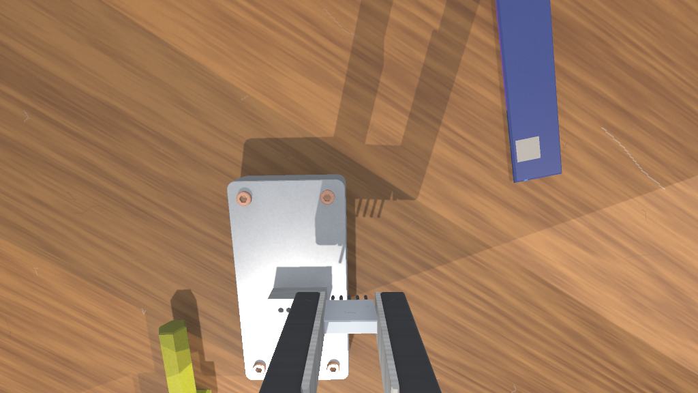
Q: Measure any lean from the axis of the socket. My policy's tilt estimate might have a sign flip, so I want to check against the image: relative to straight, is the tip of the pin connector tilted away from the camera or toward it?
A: The tip is tilted away from the camera.
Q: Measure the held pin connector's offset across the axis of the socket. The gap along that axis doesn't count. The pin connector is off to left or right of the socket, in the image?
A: Right
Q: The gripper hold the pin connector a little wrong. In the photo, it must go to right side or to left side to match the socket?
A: Left side
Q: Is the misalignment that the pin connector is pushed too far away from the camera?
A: No
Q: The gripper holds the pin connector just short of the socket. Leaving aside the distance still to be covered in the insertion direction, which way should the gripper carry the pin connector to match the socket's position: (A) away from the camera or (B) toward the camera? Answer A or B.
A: A
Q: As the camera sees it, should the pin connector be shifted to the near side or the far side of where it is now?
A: the far side
